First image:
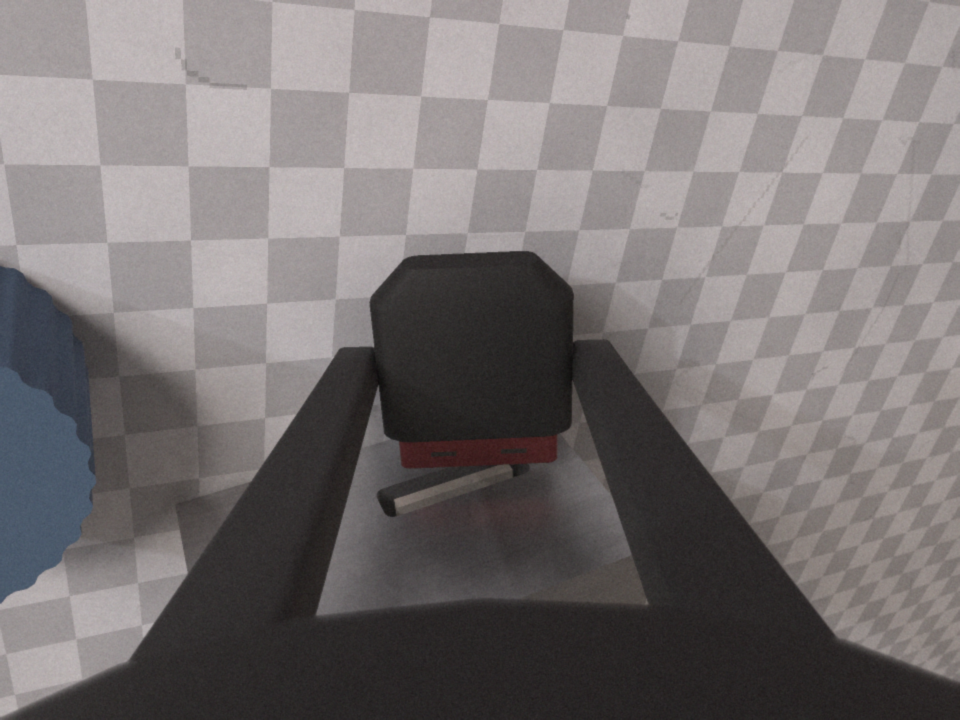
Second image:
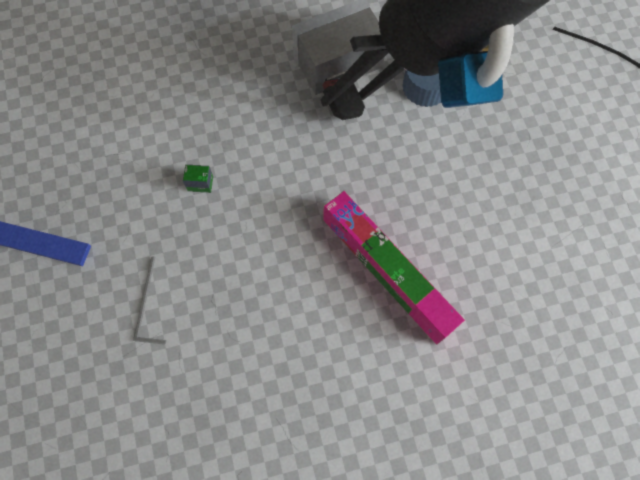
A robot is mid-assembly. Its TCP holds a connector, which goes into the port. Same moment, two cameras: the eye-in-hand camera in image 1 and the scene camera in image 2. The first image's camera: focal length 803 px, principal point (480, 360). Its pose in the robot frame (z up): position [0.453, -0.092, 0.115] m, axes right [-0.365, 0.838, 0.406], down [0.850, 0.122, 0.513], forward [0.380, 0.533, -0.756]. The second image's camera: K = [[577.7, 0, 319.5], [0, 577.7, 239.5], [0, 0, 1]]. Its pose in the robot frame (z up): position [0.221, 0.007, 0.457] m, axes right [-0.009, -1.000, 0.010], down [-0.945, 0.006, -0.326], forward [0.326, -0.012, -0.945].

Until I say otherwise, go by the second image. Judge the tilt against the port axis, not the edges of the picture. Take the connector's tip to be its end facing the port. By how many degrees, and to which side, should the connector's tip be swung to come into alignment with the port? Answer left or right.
5 degrees, left

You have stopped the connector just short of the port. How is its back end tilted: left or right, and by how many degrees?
Left, 5°
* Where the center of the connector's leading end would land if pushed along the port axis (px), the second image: (333, 77)
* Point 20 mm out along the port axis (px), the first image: (448, 391)

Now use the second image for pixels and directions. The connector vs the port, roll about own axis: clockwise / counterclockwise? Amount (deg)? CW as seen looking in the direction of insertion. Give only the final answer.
Clockwise, 23°

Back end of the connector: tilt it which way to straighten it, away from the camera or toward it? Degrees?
Toward the camera, 6°
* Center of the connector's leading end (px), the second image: (335, 81)
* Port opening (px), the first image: (454, 480)
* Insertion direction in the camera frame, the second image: [-0.44, -0.85, 0.29]
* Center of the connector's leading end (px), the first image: (479, 454)
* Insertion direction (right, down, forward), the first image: [0.03, 0.82, 0.57]
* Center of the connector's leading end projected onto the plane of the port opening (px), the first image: (479, 471)
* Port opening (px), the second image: (338, 75)
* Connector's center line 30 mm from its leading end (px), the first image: (471, 299)
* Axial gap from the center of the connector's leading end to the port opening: 4.0 mm
